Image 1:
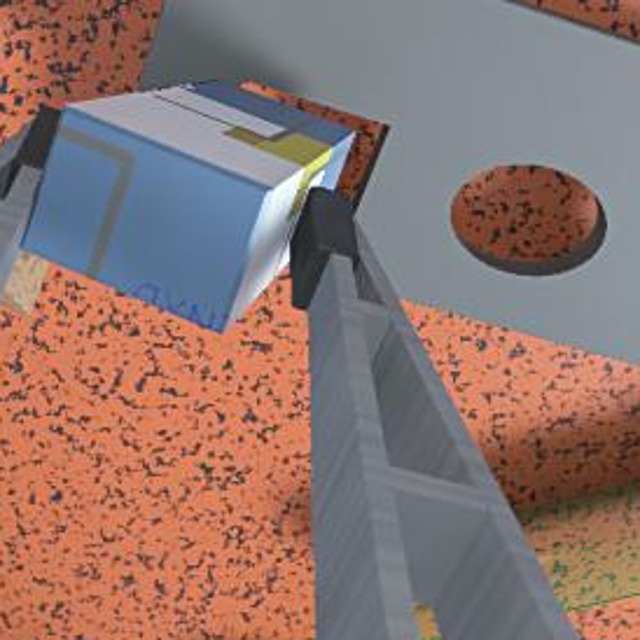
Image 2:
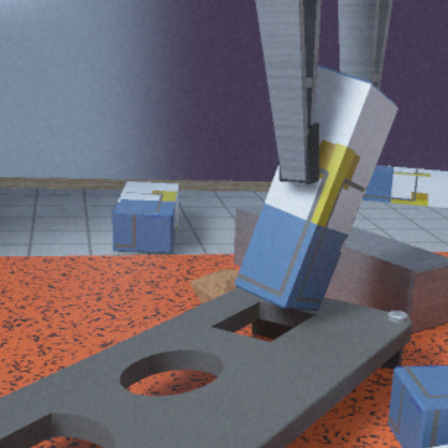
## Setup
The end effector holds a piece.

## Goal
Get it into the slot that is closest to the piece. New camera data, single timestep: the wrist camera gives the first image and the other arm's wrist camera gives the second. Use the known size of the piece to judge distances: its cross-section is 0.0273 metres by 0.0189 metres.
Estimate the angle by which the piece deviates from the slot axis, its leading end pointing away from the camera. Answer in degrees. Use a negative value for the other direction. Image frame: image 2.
-11

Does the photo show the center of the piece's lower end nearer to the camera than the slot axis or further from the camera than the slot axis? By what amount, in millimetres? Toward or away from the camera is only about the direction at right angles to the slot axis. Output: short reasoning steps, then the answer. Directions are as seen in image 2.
Image 2: leading end at (277, 299), slot at (264, 320)
Image 1: leading end at (270, 151), slot at (299, 152)
Let g be the gap along the axis, d the offset away from image 2's camera, and s the offset to the right in image 2
s ≈ 3.7 mm
In image 2 it looks 7.1 mm out along the axis: 0.94 g + 0.35 d = 7.1
In image 1 it looks -5.3 mm across the axis (right is positive): -1.0 d - 0.06 s = -5.3
Solving: g = 5.7 mm, d = 5.1 mm
Final answer: 5.1 mm further

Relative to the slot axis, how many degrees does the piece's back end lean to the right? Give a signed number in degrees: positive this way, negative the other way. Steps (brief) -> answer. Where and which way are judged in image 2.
Leading end at (277, 299)
50 mm back along its center line: (334, 151)
If it were straight, that would be at (285, 141)
The difference has a component of 50.0 px to the right
At about 3.26 px/mm, that's 50.0 / 3.26 = 15.3 mm
Its back end leans asin(15.3 / 50) = 18° that way, so its leading end points to the left
Final answer: 18

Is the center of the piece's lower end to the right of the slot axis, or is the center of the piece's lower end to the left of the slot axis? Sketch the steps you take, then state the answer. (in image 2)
Leading end at (277, 299), slot at (264, 320)
Gap along the axis ≈ 5.7 mm
Pushed straight in, it lands at (276, 315)
Its miss has a component of 11.6 px to the right
Scale that way ≈ 3.11 px/mm
Offset = 11.6 / 3.11 = 3.7 mm
Final answer: Right
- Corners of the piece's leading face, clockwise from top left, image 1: (222, 83), (351, 132), (319, 220), (193, 169)
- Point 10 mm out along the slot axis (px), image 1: (302, 173)
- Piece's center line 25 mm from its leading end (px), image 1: (237, 169)
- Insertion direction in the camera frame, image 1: [-0.02, -0.38, 0.93]
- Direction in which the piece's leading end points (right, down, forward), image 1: [0.21, -0.11, 0.97]
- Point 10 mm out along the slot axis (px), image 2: (266, 290)
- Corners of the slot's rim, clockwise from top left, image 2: (210, 326), (259, 301), (315, 314), (270, 342)
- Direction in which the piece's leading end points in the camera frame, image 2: [-0.37, 0.92, 0.15]
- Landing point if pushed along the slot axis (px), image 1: (270, 140)
